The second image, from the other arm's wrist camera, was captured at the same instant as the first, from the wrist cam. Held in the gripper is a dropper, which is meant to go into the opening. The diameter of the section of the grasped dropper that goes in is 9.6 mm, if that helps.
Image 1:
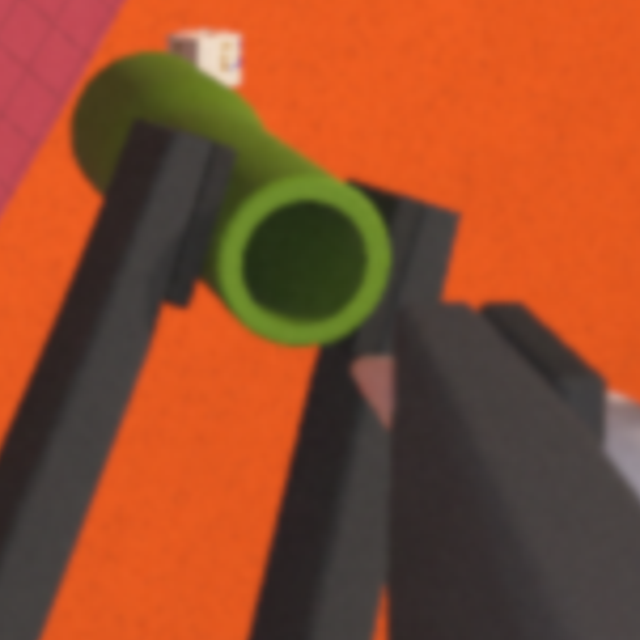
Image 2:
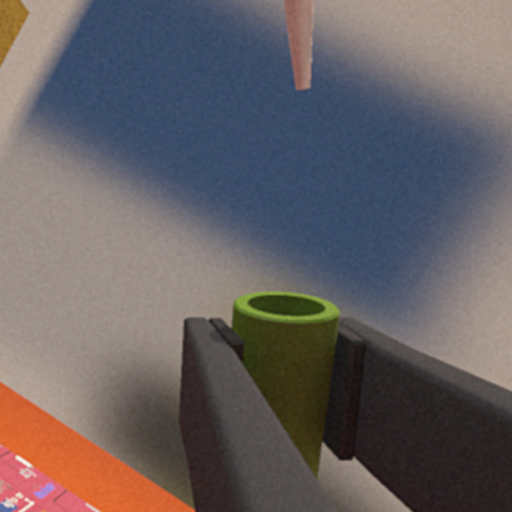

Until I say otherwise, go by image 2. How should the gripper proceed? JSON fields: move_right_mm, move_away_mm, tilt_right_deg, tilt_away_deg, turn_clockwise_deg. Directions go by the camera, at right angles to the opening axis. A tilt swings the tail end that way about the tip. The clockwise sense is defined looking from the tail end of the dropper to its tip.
{"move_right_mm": 0.9, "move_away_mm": 3.4, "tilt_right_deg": 9, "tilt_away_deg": -4, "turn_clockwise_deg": 0}
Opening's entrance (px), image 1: (304, 263)
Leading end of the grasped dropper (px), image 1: (364, 370)
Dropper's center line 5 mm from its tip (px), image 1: (374, 375)
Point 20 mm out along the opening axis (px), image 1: (357, 308)
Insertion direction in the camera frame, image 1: [-0.07, -0.24, 0.97]
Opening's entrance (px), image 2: (285, 304)
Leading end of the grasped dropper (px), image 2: (303, 88)
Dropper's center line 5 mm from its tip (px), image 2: (301, 52)
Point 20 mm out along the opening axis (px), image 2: (299, 178)
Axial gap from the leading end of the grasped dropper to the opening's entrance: 33.1 mm
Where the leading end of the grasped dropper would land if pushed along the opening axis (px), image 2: (279, 310)
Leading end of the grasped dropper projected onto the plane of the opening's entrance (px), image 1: (275, 287)
